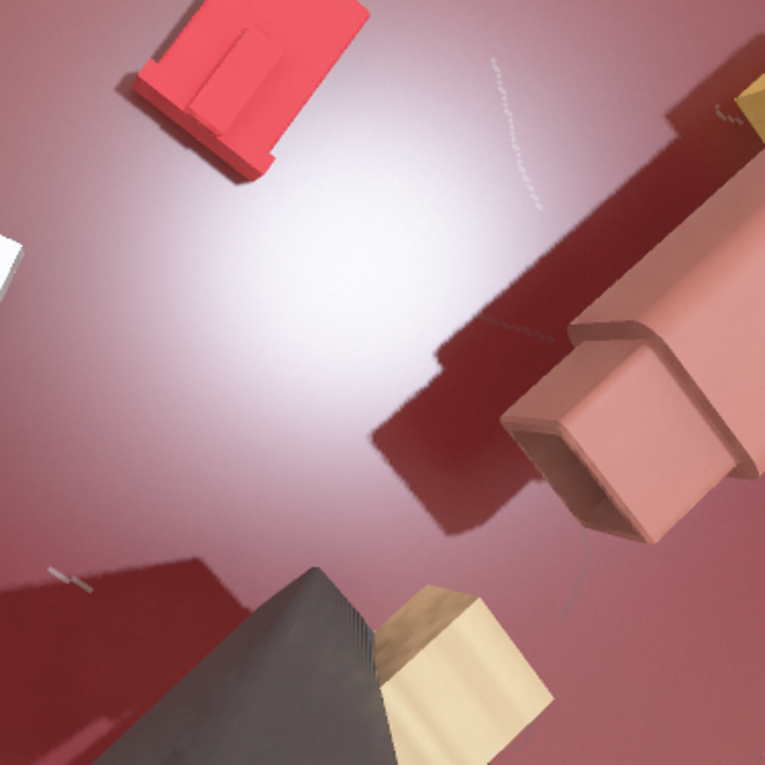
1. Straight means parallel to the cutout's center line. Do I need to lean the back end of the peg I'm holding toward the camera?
No.

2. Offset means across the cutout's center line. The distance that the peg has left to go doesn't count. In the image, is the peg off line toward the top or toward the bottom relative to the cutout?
Toward the bottom

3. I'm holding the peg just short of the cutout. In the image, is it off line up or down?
down

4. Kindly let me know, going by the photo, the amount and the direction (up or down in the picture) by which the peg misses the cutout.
Down, 5.0 mm
